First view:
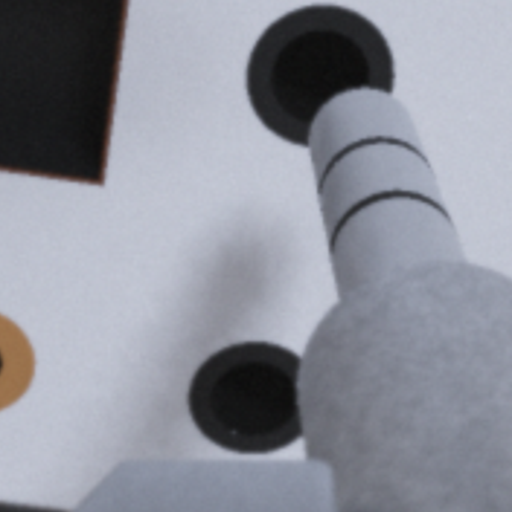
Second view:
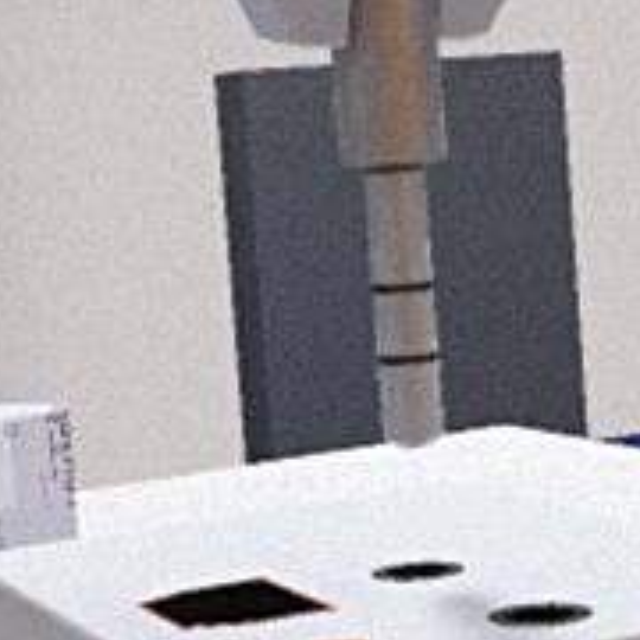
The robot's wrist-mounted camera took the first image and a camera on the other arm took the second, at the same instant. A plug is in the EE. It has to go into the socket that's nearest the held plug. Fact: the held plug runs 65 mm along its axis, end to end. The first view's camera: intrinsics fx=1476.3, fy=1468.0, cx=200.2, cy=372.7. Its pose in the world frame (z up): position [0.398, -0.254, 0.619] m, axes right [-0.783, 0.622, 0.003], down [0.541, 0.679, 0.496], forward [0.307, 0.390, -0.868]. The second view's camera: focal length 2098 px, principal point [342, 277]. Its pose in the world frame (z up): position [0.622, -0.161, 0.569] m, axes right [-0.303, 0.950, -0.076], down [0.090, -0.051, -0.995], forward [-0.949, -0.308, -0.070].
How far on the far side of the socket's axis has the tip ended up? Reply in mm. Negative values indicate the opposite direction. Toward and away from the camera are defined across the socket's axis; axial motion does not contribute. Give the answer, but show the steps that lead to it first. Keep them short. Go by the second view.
The second view: tip at [414, 445], socket at [417, 571]
The first view: tip at [360, 134], socket at [320, 77]
Let g be the gap along the axis, d the offset away from the second view's camera, and s the offset to the right in the second view
s ≈ 0.7 mm
In the second view it looks 13.2 mm out along the axis: 0.98 g + 0.21 d = 13.2
In the first view it looks 1.6 mm across the axis (right is positive): 0.76 d + 0.65 s = 1.6
Solving: g = 13.1 mm, d = 1.5 mm
Answer: 1.5
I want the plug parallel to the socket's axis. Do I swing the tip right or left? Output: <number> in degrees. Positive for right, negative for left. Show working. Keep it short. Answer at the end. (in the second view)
Tip at [414, 445]
30 mm back along its center line: [393, 163]
If it were straight, that would be at [393, 163]
The difference has a component of 0.2 px left
At about 9.51 px/mm, that's 0.2 / 9.51 = 0.0 mm
Its rear end leans asin(0.0 / 30) = 0° that way
Answer: 0
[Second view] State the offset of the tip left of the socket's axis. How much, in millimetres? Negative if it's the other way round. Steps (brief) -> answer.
Tip at [414, 445], socket at [417, 571]
Gap along the axis ≈ 13.2 mm
Pushed straight in, it lands at [423, 568]
Its miss has a component of 6.4 px right
Scale that way ≈ 9.42 px/mm
Offset = 6.4 / 9.42 = 0.7 mm
Answer: -0.7
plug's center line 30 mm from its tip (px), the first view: [431, 381]
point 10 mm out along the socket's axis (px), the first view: [332, 129]
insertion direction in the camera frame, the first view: [0.00, -0.50, 0.87]
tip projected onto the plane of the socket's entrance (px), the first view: [341, 65]
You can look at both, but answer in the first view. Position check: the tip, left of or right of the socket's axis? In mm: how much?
right, 1.6 mm
